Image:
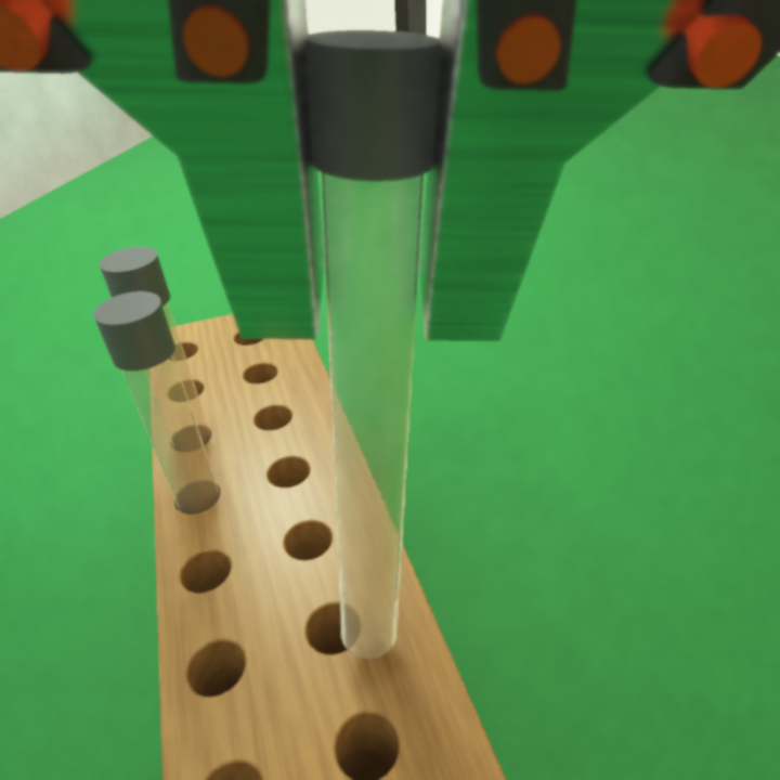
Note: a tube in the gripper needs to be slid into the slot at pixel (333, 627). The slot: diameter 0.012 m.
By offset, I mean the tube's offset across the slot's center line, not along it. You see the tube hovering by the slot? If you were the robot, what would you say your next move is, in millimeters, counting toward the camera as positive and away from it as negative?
-6.5 mm
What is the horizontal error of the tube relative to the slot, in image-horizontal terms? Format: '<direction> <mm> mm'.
right 7.2 mm
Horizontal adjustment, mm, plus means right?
-7.2 mm
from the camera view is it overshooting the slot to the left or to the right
to the right
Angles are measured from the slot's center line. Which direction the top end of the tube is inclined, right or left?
It is inclined to the right.
